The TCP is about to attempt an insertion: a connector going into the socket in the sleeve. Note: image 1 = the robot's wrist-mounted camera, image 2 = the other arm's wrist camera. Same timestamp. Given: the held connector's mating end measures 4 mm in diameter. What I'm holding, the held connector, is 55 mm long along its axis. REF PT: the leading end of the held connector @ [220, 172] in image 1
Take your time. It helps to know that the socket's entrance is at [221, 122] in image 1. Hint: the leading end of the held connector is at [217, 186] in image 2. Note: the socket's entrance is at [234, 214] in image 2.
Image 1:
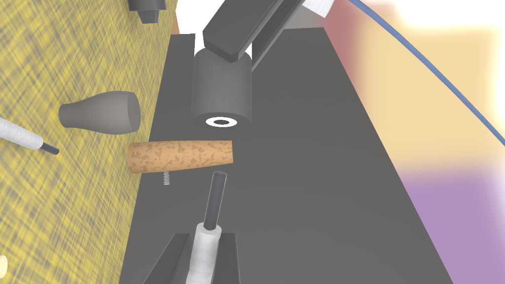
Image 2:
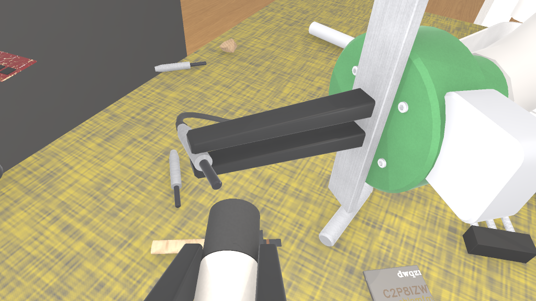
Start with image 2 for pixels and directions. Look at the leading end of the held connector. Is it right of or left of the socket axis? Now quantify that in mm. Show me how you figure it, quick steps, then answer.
Tip at [217, 186], socket at [234, 214]
Gap along the axis ≈ 13.0 mm
Pushed straight in, it lands at [212, 214]
Its miss has a component of 21.9 px left
Scale that way ≈ 2.98 px/mm
Offset = 21.9 / 2.98 = 7.3 mm
Final answer: Left, 7.3 mm

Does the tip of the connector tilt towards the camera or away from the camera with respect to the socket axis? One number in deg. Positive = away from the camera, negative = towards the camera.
-15
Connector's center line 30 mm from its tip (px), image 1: [202, 263]
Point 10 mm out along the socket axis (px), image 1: [220, 157]
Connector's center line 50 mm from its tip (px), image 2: [184, 132]
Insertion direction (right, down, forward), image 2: [-0.01, 0.65, -0.76]
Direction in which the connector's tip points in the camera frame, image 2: [0.44, 0.44, -0.78]
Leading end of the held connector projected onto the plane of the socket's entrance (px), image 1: [221, 129]
